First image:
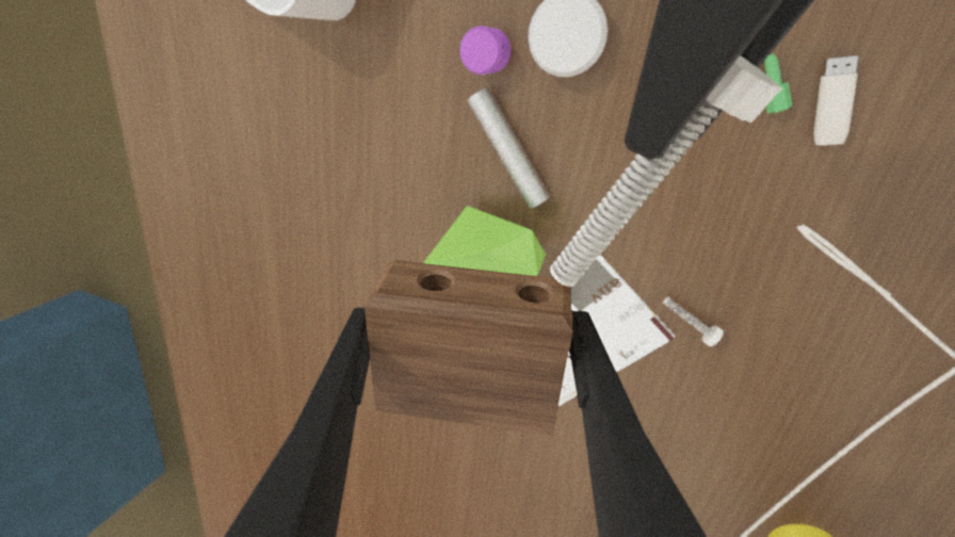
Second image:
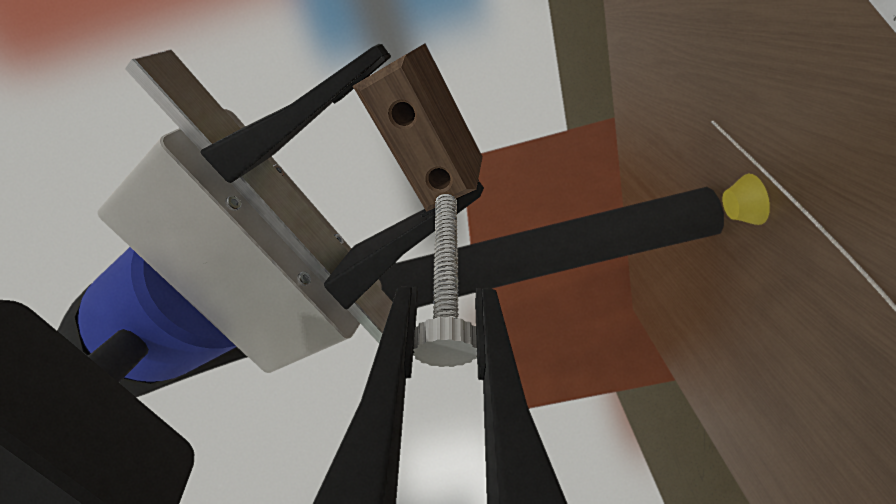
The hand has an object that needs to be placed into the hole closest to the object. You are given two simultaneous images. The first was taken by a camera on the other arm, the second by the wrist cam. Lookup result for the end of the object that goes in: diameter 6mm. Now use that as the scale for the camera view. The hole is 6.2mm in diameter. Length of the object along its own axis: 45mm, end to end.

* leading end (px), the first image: [562, 275]
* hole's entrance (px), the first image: [534, 291]
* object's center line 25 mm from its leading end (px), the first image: [644, 173]
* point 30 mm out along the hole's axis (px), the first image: [553, 143]
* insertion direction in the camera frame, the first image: [-0.04, 0.84, 0.54]
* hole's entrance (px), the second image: [438, 179]
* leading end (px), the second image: [446, 200]
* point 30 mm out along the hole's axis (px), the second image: [419, 228]
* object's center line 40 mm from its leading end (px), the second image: [445, 333]
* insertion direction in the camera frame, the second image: [0.13, -0.49, 0.86]
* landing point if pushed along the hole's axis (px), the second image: [448, 194]
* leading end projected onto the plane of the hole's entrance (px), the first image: [559, 293]
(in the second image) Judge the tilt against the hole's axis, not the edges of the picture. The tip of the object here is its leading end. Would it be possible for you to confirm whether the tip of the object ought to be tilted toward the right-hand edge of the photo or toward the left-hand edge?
It ought to be tilted toward the right-hand edge.
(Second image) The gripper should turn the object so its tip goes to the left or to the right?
So the tip goes to the right.
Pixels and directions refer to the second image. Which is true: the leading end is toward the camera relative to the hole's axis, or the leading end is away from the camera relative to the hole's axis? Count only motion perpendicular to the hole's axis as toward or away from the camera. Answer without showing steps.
away
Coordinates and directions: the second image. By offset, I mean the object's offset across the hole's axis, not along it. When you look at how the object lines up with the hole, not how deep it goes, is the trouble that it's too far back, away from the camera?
Yes
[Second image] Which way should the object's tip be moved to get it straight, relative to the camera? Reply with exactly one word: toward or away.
away
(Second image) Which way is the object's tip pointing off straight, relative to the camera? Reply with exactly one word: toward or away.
toward
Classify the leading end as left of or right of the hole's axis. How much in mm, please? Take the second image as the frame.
right, 3.9 mm
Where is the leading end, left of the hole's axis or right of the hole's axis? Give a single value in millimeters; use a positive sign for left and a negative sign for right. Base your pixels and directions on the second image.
-3.9
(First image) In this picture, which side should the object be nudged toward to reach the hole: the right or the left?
It should be nudged toward the left.
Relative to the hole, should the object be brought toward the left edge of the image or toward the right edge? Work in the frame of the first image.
It should be brought toward the left edge.
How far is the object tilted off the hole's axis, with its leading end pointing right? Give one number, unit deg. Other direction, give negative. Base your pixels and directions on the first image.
-24.2
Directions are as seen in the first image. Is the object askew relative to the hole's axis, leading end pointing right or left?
left
